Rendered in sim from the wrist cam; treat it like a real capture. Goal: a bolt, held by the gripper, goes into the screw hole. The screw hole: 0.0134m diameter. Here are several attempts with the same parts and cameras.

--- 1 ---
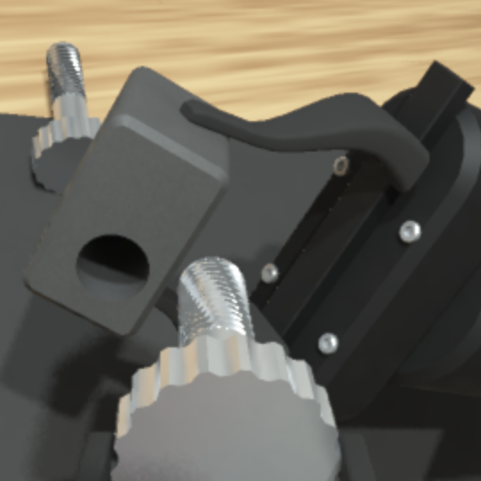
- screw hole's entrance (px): (112,268)
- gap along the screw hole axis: 7.9 mm

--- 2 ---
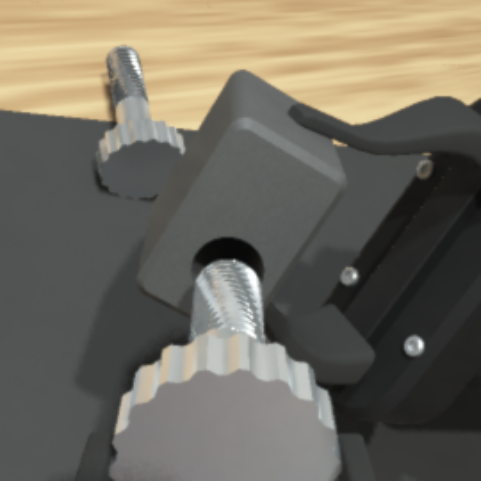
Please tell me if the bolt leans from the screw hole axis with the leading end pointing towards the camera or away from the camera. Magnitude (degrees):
0 degrees
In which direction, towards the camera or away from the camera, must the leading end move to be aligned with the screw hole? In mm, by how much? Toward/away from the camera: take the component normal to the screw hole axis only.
0.0 mm
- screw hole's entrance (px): (227,270)
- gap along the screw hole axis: 8.0 mm

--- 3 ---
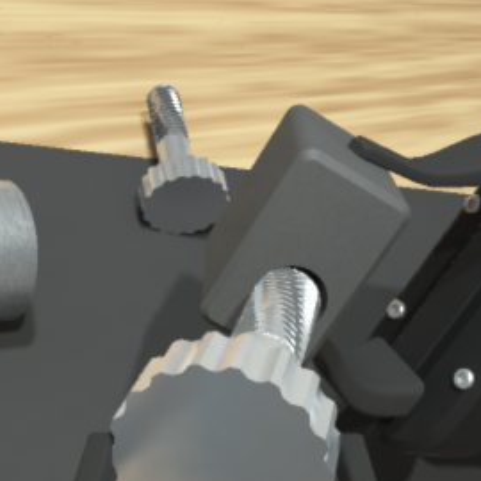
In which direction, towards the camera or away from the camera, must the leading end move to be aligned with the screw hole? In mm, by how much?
4.3 mm away
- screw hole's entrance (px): (291,299)
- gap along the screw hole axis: 9.2 mm

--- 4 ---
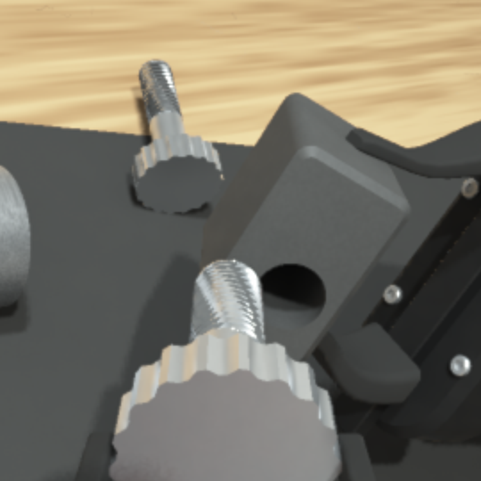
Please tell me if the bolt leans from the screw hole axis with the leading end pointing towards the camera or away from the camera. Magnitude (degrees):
0 degrees
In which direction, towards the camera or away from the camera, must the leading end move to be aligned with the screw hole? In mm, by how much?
5.3 mm away
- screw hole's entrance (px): (289,296)
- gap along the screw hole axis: 6.4 mm
